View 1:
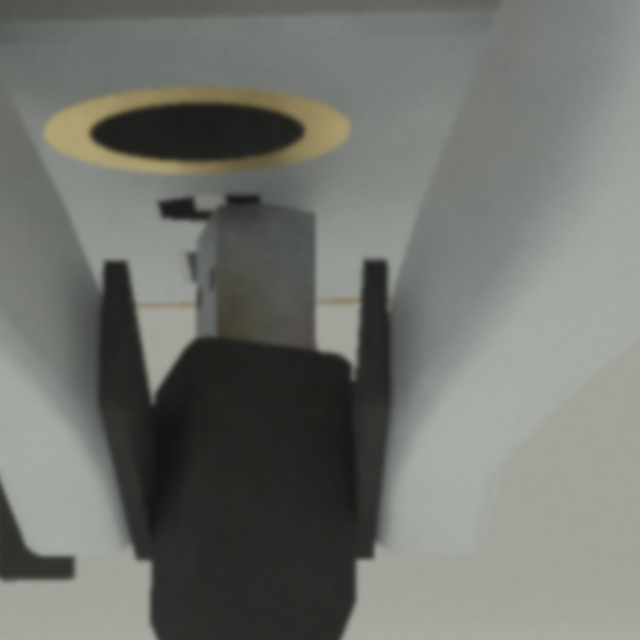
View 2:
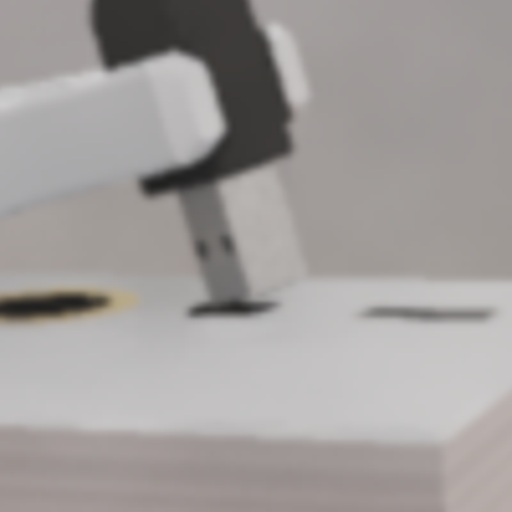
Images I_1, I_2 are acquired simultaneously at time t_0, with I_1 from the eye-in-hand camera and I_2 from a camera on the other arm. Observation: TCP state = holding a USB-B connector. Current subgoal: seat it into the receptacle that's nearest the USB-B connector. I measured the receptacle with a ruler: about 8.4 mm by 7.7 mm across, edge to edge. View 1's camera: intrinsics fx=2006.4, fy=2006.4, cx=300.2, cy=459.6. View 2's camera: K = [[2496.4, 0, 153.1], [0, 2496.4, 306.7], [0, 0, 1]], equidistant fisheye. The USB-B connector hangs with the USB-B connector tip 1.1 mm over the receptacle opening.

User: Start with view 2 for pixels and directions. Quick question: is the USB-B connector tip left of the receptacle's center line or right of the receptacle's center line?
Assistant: right
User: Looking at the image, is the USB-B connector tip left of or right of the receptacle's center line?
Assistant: right
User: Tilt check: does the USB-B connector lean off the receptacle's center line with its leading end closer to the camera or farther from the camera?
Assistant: closer
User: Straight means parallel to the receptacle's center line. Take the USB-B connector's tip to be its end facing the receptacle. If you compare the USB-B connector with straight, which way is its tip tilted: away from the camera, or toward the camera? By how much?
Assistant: Toward the camera, 4 degrees
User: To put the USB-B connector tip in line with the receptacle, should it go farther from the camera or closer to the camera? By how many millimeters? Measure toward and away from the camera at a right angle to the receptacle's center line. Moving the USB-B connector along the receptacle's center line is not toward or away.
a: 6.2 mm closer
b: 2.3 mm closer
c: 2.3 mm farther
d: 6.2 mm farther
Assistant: b
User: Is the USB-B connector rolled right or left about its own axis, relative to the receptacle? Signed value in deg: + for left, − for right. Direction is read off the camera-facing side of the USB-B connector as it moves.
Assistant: 18
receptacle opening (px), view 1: (209, 209)
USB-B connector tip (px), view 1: (253, 227)
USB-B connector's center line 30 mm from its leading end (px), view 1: (251, 607)
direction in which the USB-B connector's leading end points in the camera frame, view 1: [0.00, -0.93, 0.36]
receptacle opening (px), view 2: (228, 309)
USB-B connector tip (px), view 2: (255, 293)
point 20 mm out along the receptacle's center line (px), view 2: (217, 105)
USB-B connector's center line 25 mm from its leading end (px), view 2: (181, 49)
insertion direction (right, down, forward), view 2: [0.06, 0.98, 0.18]
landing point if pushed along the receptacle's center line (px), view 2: (255, 304)
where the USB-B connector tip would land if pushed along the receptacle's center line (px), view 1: (252, 213)
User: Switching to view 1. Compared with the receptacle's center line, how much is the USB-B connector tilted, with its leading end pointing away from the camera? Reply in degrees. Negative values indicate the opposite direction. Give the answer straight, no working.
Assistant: 14
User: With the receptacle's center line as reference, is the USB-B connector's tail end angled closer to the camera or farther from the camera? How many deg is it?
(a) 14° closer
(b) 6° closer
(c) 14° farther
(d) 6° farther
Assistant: a
